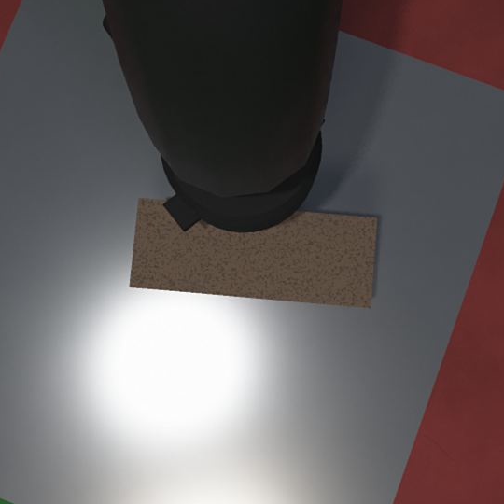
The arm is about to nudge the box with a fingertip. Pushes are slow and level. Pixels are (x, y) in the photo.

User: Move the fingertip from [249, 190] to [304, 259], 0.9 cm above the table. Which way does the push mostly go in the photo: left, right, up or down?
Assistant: down

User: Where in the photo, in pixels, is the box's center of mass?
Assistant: [254, 255]

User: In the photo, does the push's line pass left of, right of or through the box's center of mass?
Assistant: Right of it

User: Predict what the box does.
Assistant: It slides, and turns clockwise by about 25° (seen from above).
